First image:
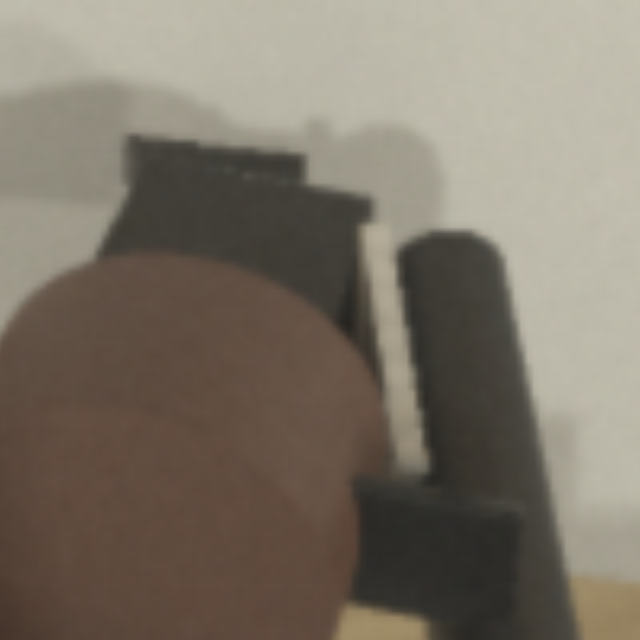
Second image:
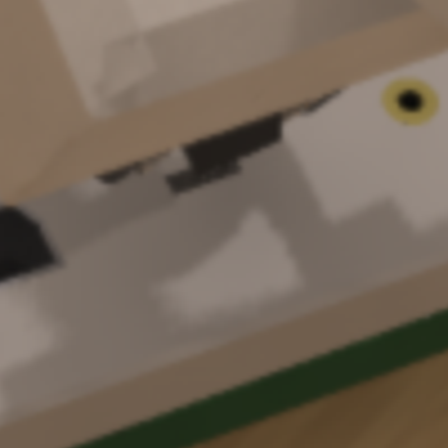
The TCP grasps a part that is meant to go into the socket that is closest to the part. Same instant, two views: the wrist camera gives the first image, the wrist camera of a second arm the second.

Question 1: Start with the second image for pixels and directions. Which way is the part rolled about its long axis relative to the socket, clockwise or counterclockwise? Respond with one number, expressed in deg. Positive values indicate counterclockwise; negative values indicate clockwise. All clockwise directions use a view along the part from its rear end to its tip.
1
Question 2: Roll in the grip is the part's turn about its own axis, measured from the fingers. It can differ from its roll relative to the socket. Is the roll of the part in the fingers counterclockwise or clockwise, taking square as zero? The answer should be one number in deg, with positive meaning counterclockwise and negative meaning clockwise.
-3
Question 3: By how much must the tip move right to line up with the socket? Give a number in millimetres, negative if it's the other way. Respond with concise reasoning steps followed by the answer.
Tip at (228, 158), socket at (203, 173)
Gap along the axis ≈ 2.2 mm
Pushed straight in, it lands at (226, 166)
Its miss has a component of 21.3 px right
Scale that way ≈ 6.76 px/mm
Offset = 21.3 / 6.76 = 3.2 mm
Answer: -3.2
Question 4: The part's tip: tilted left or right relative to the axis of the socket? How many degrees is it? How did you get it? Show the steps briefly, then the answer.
Tip at (228, 158)
10 mm back along its center line: (226, 126)
If it were straight, that would be at (236, 122)
The difference has a component of 9.2 px left
At about 7.03 px/mm, that's 9.2 / 7.03 = 1.3 mm
Its rear end leans asin(1.3 / 10) = 7° that way, so its tip points right
Answer: 7° right
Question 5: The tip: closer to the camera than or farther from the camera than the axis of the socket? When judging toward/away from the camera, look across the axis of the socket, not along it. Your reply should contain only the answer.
farther
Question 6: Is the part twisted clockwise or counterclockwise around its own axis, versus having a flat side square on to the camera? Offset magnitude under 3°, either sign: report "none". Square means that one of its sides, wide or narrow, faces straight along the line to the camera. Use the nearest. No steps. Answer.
counterclockwise
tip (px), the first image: (274, 193)
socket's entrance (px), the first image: (213, 170)
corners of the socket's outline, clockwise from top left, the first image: (124, 134), (308, 154), (303, 206), (119, 186)
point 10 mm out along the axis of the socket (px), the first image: (206, 245)
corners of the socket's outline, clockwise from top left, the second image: (163, 176), (232, 152), (243, 171), (173, 195)
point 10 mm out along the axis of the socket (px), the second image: (210, 138)
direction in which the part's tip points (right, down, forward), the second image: [0.19, 0.46, 0.87]
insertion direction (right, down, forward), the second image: [0.04, 0.51, 0.86]
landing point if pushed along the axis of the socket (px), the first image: (275, 177)
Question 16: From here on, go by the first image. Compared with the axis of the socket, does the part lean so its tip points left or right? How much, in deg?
9° right
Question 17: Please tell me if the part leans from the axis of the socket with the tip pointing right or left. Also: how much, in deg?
9° right
